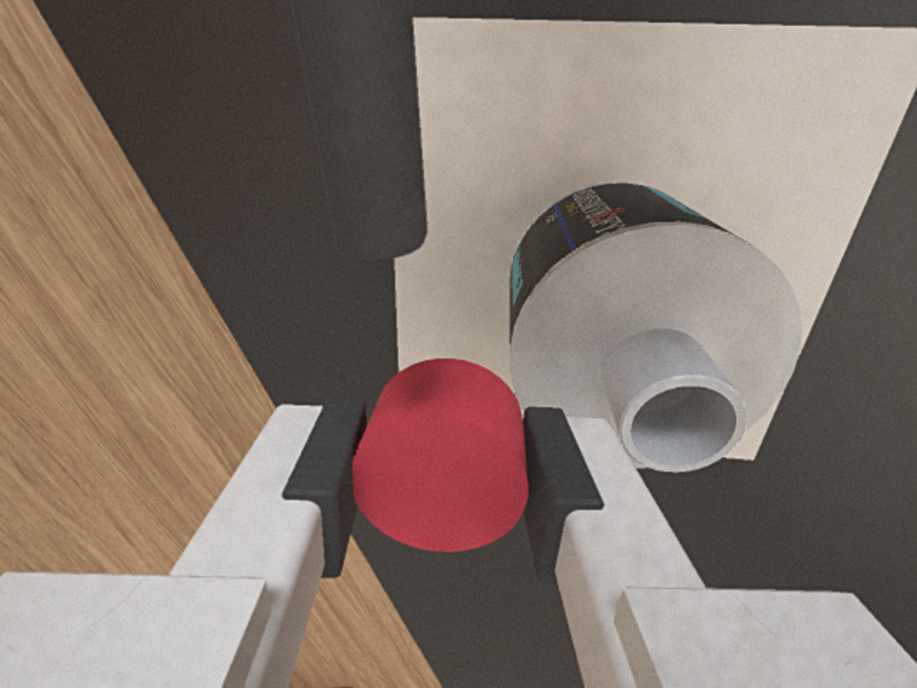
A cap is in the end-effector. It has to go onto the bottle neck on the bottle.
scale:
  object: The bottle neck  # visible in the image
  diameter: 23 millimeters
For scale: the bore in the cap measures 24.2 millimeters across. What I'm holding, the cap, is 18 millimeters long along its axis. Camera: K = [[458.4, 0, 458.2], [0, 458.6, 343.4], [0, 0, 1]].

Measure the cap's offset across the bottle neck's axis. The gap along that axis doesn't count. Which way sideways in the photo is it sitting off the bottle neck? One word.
left
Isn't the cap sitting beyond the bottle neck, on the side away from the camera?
No
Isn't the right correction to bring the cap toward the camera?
No
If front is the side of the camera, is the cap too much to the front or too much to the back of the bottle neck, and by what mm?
Too much to the front, 11.0 mm.
